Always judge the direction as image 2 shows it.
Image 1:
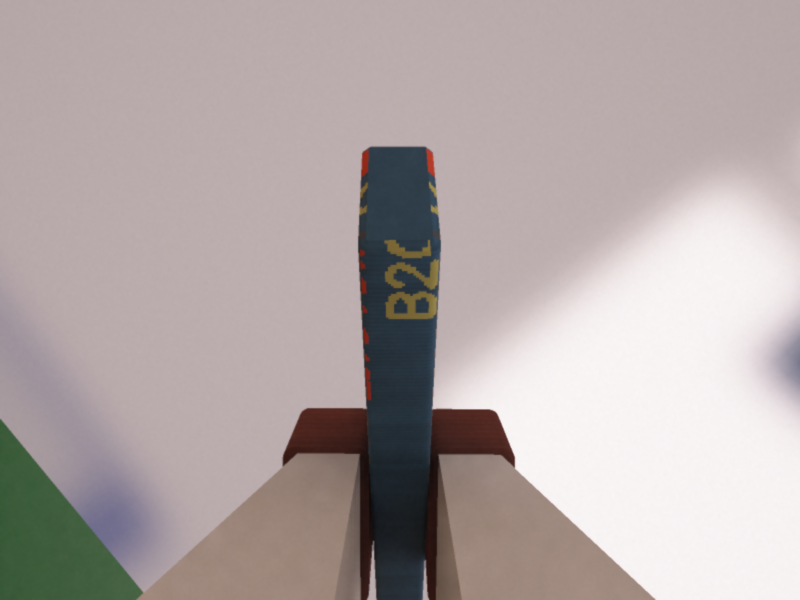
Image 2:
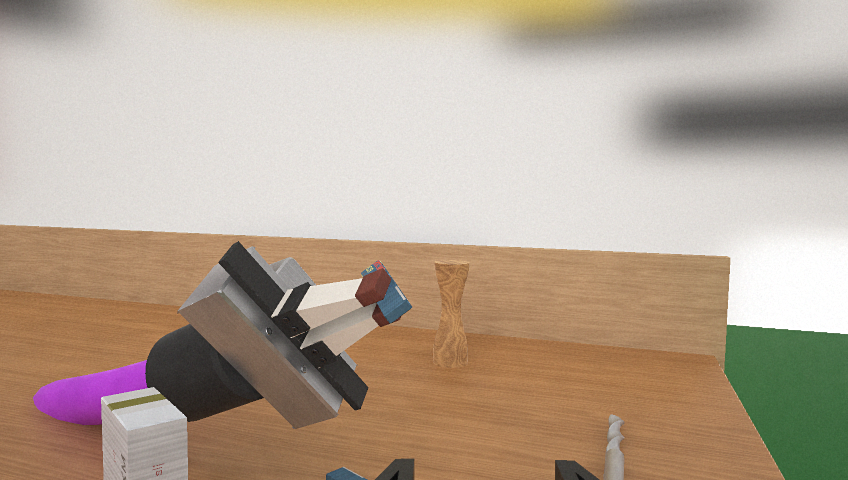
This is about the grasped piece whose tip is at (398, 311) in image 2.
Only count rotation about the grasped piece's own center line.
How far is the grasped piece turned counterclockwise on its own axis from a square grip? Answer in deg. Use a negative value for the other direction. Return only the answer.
-1
